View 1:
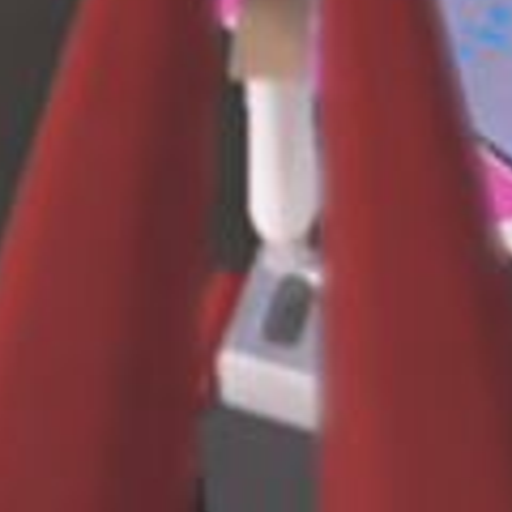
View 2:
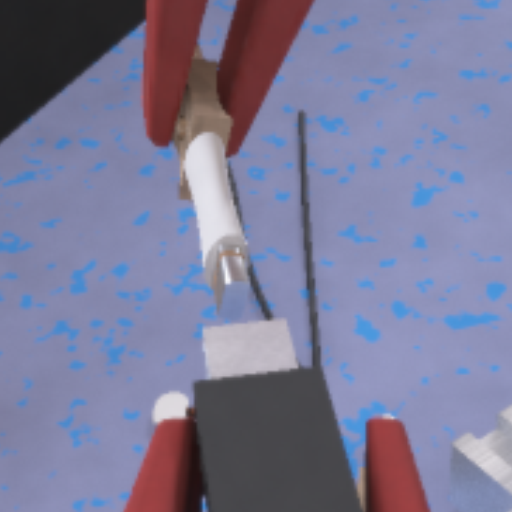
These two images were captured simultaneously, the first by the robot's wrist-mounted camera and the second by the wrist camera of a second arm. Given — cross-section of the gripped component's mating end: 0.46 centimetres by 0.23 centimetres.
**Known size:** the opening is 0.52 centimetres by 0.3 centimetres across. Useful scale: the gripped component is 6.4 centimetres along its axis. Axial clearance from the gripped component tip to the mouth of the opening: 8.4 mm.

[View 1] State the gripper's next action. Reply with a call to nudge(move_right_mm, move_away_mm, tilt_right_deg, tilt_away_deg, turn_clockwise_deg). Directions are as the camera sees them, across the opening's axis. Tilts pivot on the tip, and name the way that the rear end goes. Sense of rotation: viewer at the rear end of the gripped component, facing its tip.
nudge(-0.1, 0.1, 0, 0, 14)

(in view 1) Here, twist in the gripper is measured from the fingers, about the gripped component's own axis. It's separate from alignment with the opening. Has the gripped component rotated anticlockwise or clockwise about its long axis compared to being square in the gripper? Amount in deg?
clockwise, 4°

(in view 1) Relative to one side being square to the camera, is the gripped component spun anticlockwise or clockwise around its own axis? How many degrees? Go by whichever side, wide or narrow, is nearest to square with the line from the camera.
clockwise, 7°

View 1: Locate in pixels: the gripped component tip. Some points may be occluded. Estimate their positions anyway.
[287, 241]

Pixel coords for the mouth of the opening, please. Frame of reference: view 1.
[289, 307]

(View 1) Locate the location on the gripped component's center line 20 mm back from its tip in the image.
[278, 54]

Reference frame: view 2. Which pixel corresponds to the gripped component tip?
[234, 301]

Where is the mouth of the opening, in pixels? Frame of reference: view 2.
[246, 362]

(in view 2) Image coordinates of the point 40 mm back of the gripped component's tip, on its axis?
[190, 93]

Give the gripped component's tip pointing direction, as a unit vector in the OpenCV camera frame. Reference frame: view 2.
[0.19, 0.65, -0.74]

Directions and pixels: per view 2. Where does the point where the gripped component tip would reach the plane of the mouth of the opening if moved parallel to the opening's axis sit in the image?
[247, 361]

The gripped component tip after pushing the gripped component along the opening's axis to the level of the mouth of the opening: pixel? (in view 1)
[290, 308]

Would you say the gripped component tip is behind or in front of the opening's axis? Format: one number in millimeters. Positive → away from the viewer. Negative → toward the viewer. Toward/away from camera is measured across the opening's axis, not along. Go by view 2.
0.0

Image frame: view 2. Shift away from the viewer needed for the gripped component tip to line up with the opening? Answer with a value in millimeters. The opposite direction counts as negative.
0.0

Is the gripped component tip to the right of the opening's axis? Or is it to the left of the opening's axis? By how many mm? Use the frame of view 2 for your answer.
right, 0.1 mm

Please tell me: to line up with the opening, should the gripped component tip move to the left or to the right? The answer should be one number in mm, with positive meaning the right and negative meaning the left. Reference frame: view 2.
-0.1
